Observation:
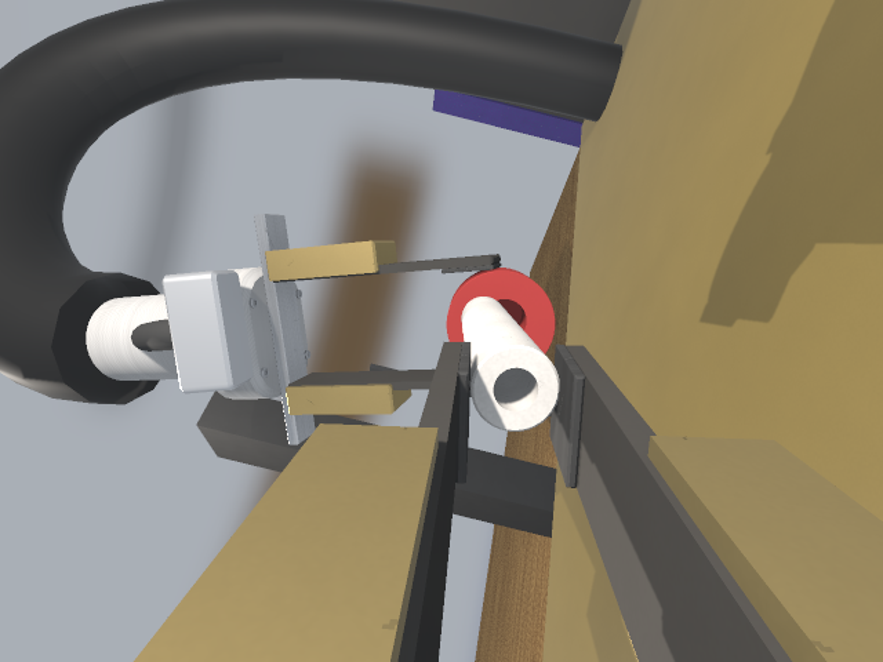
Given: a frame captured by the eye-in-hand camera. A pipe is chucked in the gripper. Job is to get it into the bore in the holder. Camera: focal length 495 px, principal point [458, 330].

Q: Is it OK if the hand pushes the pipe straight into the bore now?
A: Not yet. Tilt the pipe's rear end 2° down in the image, pivoting on its tip. Shift the pipe 9 mm right and 1 mm down in the image. Then slide it straight in.

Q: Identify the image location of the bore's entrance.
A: [504, 321]

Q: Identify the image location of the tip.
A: [483, 318]

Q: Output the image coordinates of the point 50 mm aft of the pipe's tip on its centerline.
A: [492, 338]

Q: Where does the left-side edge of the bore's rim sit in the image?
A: [482, 320]

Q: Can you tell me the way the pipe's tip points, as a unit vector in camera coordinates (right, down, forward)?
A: [-0.01, -0.16, 0.99]

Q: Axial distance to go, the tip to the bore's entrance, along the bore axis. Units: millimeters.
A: Can't tell exactly when looking along the axis: roughly 0 to 12 mm. A look from the side would help.

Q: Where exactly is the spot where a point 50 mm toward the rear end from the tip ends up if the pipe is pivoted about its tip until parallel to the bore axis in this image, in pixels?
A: [487, 344]

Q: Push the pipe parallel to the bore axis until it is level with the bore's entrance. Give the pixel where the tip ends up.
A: [483, 318]
